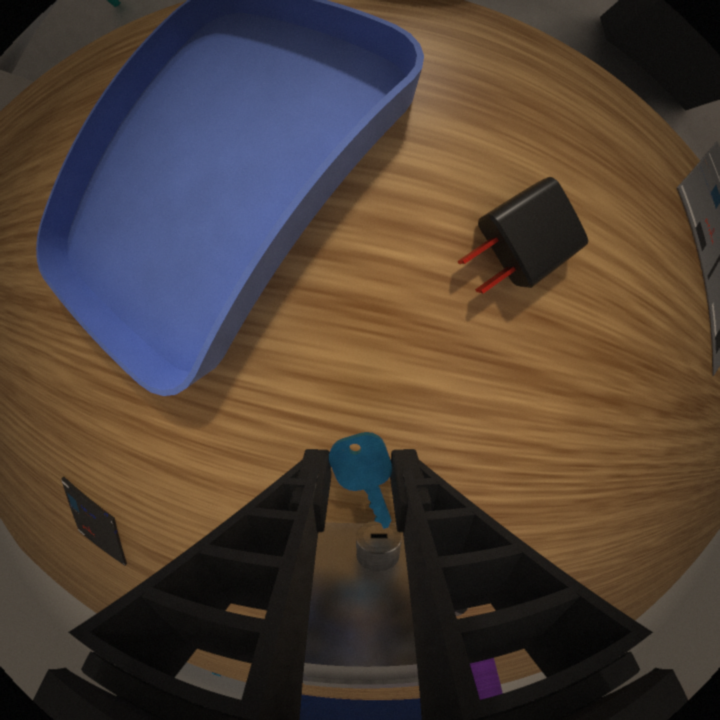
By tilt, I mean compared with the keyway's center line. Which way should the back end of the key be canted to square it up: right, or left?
It should be canted right.

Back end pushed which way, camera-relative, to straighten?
Toward the camera.

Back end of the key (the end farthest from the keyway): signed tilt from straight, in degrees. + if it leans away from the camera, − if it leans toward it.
9°

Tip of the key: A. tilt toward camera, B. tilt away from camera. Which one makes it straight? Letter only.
B

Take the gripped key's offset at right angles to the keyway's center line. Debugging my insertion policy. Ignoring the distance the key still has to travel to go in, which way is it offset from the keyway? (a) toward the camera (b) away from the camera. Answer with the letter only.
b

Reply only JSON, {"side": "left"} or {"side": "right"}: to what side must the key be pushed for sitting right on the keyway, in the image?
{"side": "left"}

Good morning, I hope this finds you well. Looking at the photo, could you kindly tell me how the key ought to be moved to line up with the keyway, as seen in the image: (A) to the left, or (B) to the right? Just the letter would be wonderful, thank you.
A

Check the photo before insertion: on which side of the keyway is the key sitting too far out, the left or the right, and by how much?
The right, 2.3 mm
